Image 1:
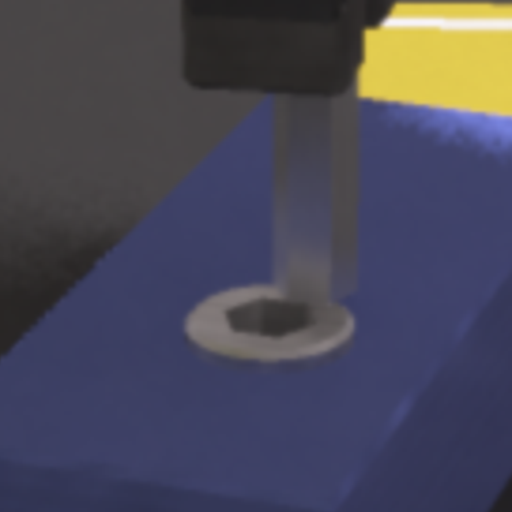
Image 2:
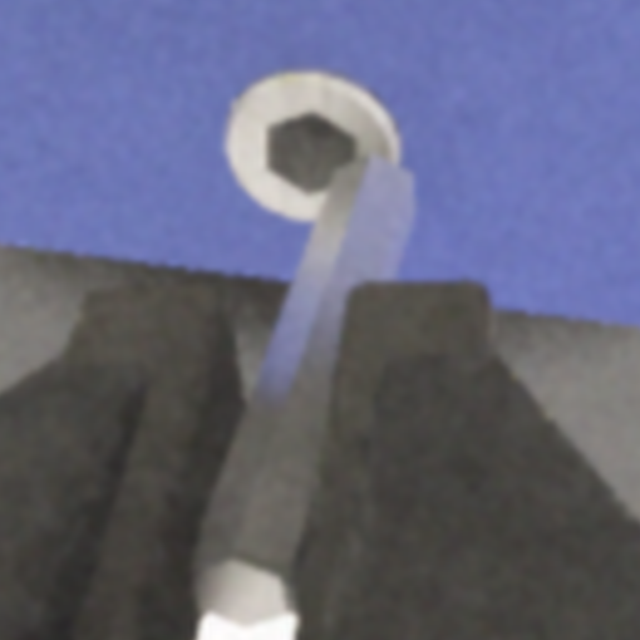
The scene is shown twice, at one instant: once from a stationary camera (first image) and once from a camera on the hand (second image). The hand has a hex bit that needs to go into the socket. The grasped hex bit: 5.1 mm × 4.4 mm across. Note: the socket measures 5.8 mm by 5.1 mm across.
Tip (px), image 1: (315, 291)
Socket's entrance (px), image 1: (270, 317)
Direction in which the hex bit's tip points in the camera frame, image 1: [-0.04, 0.88, 0.47]
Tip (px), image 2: (376, 187)
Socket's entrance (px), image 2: (310, 153)
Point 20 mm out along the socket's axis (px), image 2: (242, 378)
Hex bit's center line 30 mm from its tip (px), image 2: (246, 575)
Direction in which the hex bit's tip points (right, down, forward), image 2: [0.04, -0.56, 0.83]
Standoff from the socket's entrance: 0.3 mm
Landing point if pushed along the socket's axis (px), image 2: (377, 184)
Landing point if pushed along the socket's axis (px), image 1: (315, 295)

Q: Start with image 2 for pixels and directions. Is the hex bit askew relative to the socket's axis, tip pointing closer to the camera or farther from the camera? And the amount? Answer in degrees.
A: Closer, 1.8°

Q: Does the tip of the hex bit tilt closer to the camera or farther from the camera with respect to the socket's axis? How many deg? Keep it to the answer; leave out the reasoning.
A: Closer, 1.8°

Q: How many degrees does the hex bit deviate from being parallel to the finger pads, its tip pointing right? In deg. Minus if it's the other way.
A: +6.1

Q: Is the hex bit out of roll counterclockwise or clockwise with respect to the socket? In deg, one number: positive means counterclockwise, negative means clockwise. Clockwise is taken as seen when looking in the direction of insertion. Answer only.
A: +9.1

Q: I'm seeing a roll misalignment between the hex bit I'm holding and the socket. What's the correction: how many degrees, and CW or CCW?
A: 9.1° CW

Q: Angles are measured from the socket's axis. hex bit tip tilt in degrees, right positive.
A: 3.0

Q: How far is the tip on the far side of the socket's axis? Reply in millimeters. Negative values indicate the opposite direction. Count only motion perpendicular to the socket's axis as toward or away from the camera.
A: +0.9

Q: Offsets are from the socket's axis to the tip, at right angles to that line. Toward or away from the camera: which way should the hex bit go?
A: Toward the camera
